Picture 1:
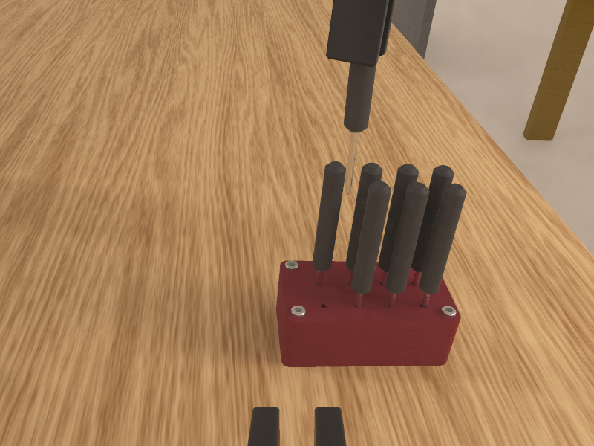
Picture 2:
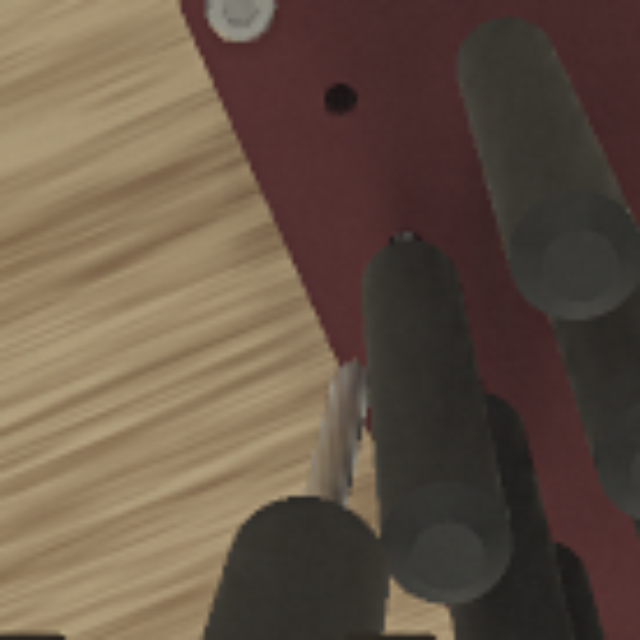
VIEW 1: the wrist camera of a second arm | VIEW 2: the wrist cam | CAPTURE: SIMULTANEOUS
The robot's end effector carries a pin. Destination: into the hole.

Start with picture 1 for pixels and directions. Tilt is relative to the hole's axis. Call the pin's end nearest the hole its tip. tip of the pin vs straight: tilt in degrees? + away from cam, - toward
+6°

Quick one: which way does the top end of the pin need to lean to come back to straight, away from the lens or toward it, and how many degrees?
Away from the lens, 6°

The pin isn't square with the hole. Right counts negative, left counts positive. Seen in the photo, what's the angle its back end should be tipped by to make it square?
-2°

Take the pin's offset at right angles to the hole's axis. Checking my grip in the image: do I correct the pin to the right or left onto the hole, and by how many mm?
Left, 2.7 mm

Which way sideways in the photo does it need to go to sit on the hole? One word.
left
